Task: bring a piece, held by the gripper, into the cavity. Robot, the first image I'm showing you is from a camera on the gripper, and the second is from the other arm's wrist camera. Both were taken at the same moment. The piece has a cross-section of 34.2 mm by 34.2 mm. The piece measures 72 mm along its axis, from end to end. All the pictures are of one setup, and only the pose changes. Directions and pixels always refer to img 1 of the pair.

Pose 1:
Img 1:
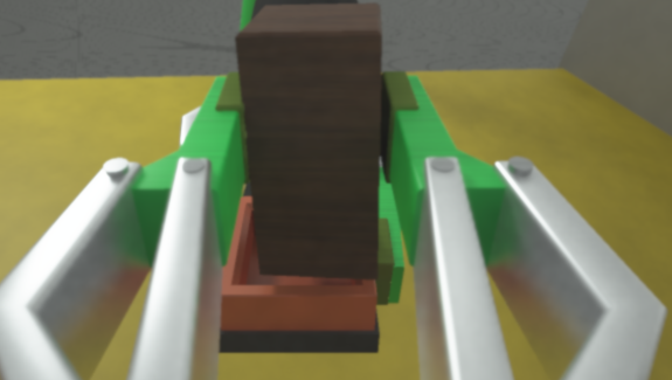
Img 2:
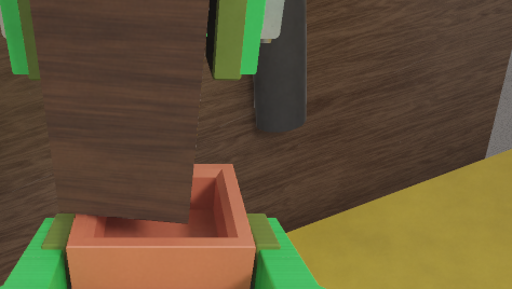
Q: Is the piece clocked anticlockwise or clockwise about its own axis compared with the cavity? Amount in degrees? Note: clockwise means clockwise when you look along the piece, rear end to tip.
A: 5.9 degrees clockwise
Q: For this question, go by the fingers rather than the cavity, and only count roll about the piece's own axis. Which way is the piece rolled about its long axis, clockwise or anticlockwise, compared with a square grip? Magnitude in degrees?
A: 6.0 degrees clockwise
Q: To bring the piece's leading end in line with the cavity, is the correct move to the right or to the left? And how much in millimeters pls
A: 8 mm left
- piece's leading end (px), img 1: [323, 243]
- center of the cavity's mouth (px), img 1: [298, 239]
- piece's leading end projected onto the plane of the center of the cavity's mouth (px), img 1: [323, 249]
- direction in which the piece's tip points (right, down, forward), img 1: [0.04, 0.91, 0.42]

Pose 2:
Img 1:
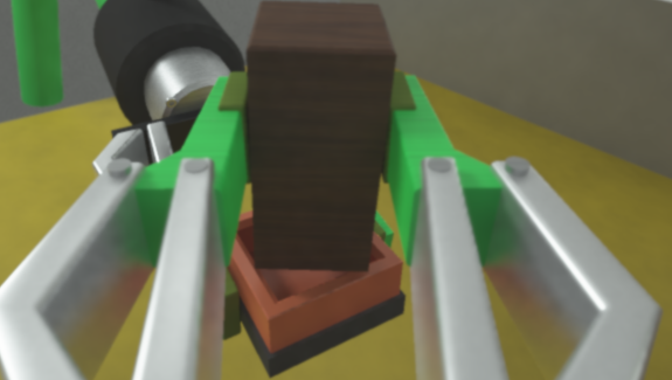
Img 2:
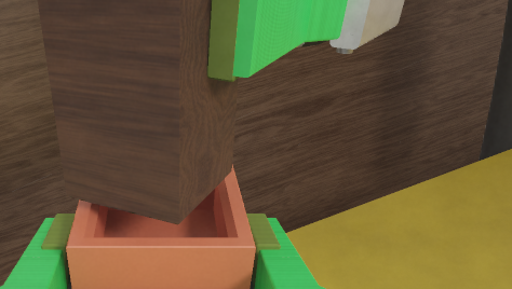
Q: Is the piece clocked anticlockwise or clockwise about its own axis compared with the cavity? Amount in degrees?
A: 28.6 degrees clockwise
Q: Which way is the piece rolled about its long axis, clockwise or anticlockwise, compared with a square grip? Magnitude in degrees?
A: 0.0 degrees
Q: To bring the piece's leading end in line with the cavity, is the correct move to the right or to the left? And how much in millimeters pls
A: 3 mm left
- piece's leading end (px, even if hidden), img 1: [311, 232]
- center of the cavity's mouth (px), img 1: [303, 240]
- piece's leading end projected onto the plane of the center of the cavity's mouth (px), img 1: [311, 240]
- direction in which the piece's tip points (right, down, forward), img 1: [-0.03, 0.84, 0.54]

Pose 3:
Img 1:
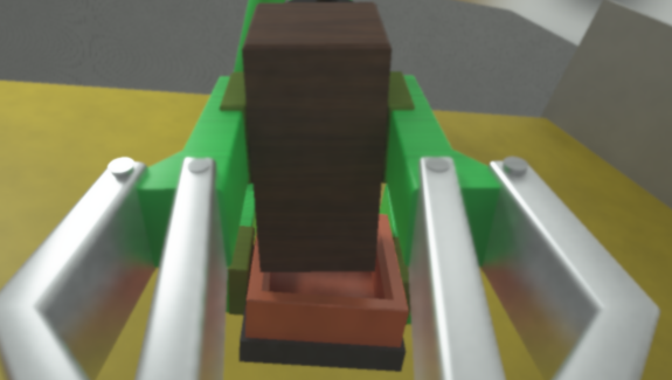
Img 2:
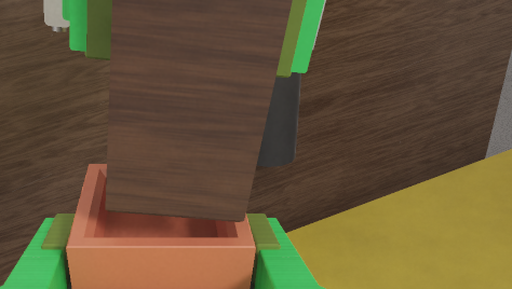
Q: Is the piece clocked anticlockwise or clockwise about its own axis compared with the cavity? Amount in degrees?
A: 0.0 degrees
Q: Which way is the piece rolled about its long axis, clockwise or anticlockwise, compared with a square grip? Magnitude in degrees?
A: 0.0 degrees
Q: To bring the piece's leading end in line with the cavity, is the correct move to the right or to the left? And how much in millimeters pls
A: 4 mm right
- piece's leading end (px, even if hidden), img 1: [317, 235]
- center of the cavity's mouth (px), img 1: [326, 251]
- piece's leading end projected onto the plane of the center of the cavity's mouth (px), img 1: [315, 246]
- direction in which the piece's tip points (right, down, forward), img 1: [0.01, 0.86, 0.51]
